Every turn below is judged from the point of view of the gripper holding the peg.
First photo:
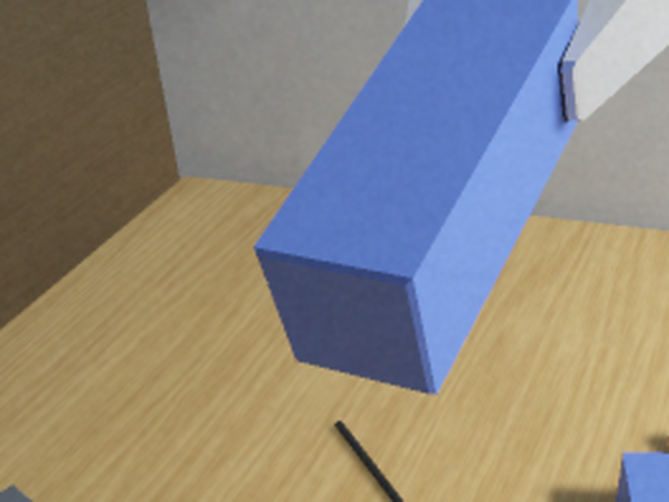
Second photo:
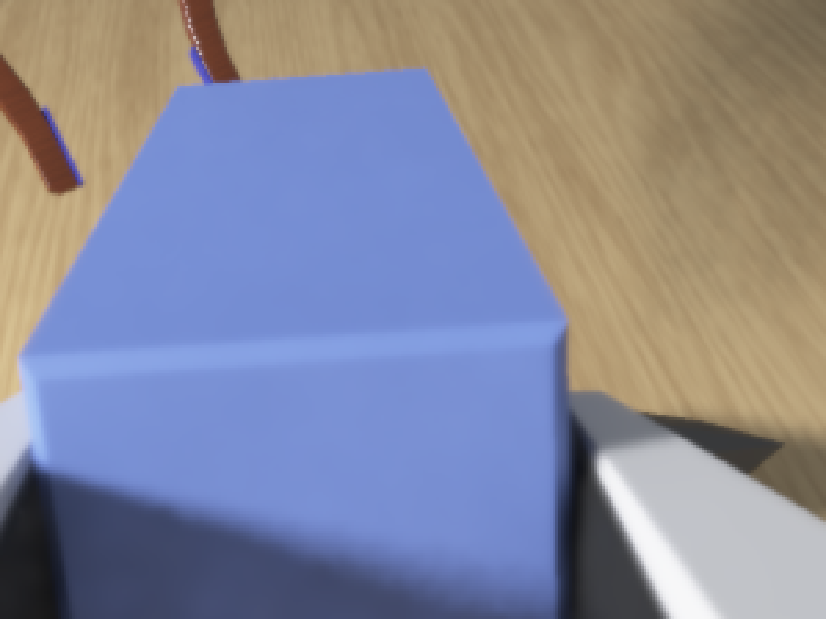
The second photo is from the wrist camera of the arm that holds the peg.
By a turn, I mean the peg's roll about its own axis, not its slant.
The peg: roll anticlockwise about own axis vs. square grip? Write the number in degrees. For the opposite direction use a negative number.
4
